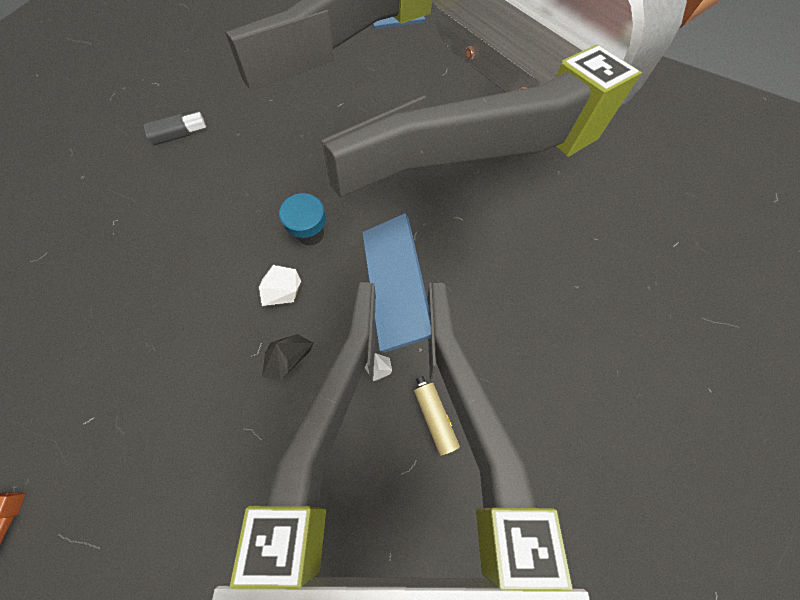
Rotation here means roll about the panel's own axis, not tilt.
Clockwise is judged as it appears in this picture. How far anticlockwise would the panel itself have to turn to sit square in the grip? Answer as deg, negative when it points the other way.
-25

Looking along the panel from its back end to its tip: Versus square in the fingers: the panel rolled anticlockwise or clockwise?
anticlockwise

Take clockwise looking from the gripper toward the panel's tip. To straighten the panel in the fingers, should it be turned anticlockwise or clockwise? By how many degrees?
25° clockwise

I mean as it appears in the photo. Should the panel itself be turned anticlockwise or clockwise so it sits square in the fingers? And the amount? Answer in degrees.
25° clockwise
